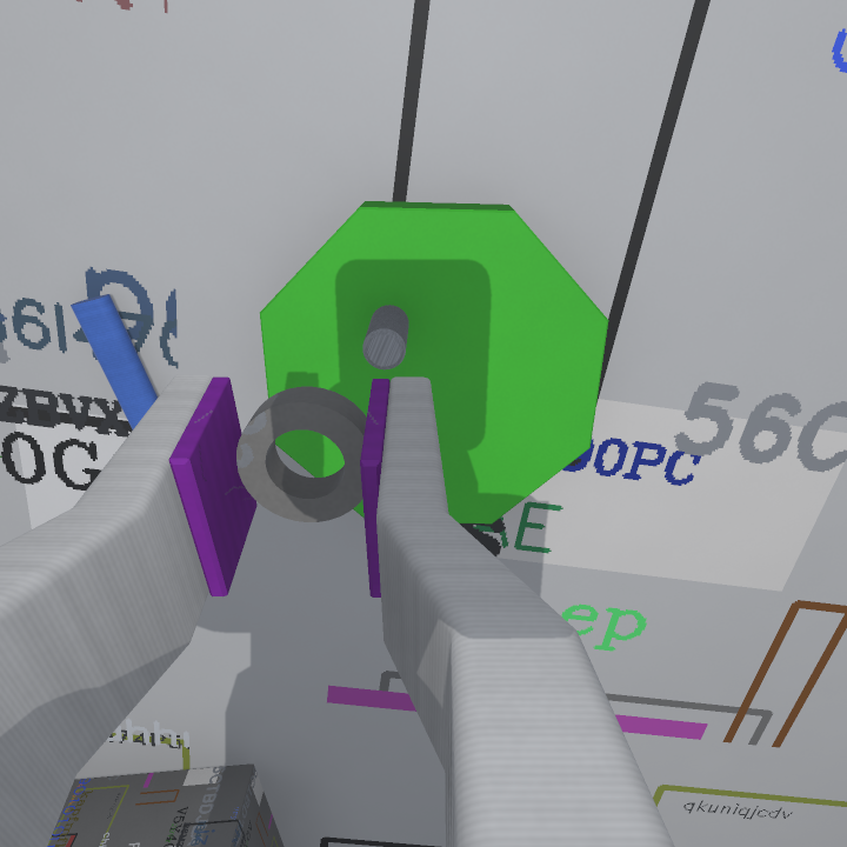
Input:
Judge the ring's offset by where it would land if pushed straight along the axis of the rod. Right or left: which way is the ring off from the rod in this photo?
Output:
It's off to the left.
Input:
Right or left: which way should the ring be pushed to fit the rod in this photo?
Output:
It should be pushed to the right.
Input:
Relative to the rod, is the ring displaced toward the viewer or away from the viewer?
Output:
Toward the viewer
